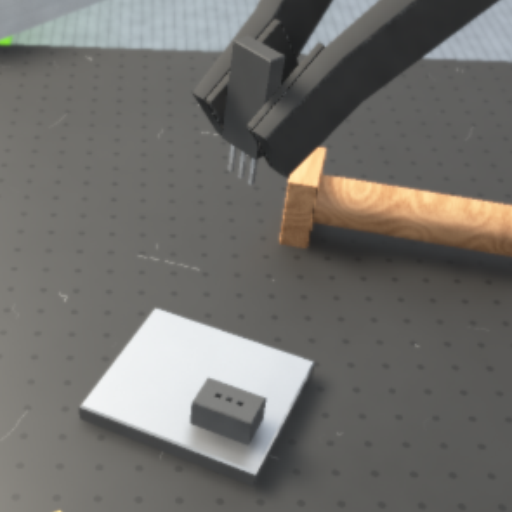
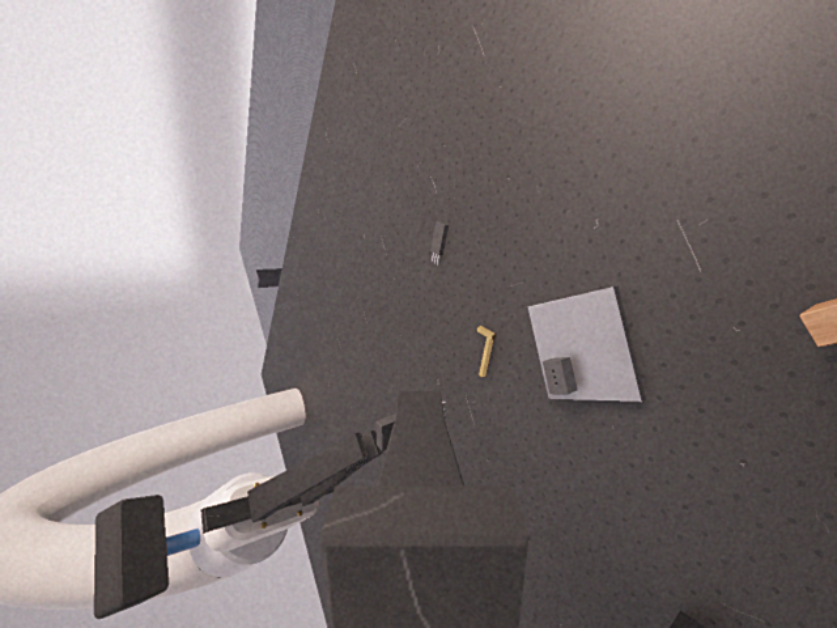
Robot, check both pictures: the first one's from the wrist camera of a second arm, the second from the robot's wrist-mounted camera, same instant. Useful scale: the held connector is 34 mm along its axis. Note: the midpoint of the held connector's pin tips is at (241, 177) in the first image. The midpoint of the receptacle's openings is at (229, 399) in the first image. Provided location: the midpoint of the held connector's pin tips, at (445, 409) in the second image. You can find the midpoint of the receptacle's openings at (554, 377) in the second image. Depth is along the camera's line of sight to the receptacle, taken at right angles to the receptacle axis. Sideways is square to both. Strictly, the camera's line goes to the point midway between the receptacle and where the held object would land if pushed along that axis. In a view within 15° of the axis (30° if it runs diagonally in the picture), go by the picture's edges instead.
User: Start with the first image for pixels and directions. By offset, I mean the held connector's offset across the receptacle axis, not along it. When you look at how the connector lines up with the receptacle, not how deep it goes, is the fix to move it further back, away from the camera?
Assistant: Yes
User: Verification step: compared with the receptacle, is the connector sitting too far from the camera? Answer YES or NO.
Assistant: NO
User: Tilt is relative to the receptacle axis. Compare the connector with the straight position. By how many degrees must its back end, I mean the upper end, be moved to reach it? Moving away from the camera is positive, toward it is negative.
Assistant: +2°
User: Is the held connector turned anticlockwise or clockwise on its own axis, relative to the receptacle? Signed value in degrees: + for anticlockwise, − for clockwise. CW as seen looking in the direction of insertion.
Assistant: -23
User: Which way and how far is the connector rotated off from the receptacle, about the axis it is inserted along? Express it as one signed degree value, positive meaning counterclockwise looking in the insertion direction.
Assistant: -23°
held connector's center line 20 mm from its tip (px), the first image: (251, 103)
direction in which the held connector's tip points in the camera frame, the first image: [-0.06, 0.71, 0.70]
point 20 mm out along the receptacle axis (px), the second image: (532, 386)
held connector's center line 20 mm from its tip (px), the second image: (407, 424)
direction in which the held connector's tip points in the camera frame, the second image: [0.82, -0.16, 0.55]
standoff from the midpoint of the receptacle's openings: 78.0 mm
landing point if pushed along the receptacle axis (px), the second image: (549, 372)
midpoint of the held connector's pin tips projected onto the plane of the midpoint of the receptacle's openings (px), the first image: (215, 401)
